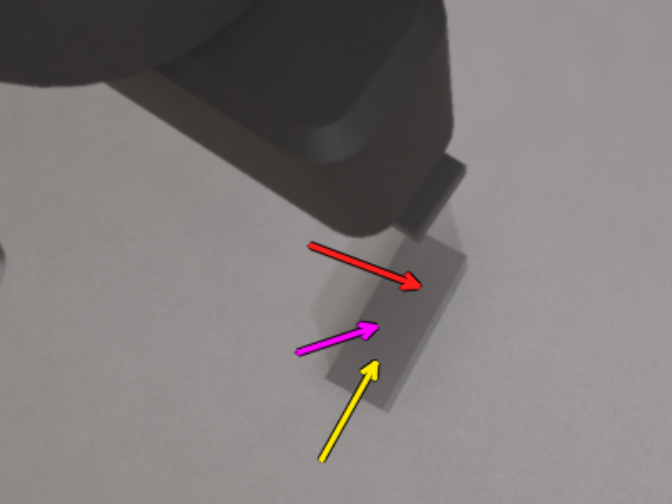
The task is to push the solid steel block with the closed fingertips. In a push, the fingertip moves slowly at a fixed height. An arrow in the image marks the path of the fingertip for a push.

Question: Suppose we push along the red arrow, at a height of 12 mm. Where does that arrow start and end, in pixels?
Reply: From (311, 245) to (417, 285)

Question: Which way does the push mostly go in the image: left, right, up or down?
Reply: right

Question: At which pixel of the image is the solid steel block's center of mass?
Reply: (399, 320)

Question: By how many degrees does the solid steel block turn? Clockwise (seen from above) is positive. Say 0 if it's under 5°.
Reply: 38
